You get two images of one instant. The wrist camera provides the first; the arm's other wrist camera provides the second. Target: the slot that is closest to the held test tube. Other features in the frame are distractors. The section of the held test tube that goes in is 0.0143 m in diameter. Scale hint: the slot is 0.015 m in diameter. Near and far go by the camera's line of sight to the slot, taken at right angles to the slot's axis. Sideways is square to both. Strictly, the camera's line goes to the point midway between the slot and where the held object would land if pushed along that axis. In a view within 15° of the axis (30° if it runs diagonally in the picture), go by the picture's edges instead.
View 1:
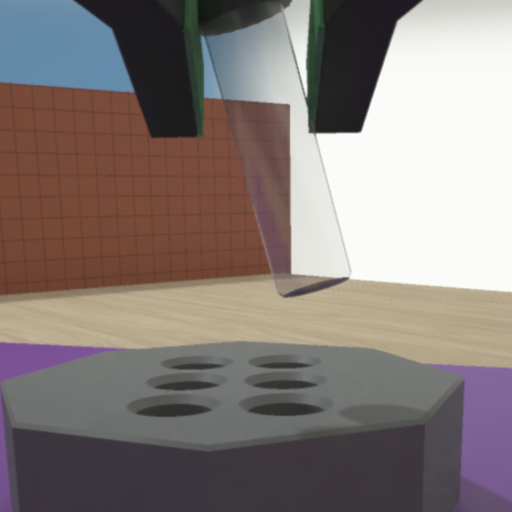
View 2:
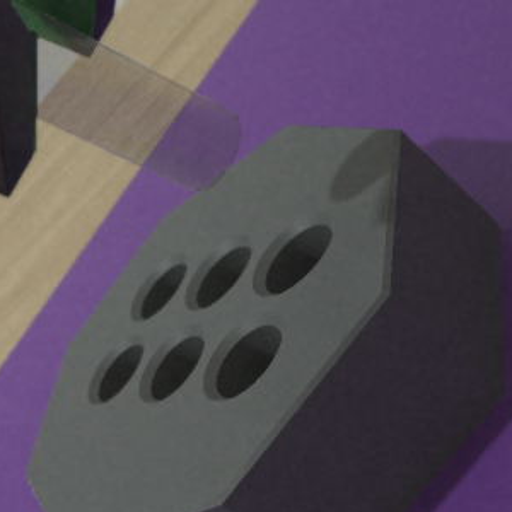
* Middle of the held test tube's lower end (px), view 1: (315, 287)
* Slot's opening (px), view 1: (285, 403)
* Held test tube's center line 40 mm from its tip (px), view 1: (255, 66)
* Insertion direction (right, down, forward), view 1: [0.02, 0.98, 0.22]
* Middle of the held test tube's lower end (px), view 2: (215, 153)
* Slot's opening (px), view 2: (291, 254)
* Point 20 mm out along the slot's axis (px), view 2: (211, 187)
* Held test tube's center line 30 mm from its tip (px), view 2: (67, 80)
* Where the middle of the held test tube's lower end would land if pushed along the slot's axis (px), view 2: (303, 228)
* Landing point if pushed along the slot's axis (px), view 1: (316, 402)

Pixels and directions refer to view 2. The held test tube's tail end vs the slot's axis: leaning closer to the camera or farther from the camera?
Closer

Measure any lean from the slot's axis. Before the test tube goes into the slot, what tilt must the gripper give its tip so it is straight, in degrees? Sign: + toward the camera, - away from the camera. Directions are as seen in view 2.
+9°

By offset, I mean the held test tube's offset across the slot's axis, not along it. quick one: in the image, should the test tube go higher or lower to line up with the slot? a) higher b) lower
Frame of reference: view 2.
b

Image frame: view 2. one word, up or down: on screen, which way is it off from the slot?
up

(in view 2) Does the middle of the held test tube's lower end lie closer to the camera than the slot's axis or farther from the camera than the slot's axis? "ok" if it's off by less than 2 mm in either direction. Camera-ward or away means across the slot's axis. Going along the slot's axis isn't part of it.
Farther

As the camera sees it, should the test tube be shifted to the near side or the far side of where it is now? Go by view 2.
the near side

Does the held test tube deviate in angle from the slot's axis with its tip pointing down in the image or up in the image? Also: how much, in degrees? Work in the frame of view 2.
Up, 12 degrees
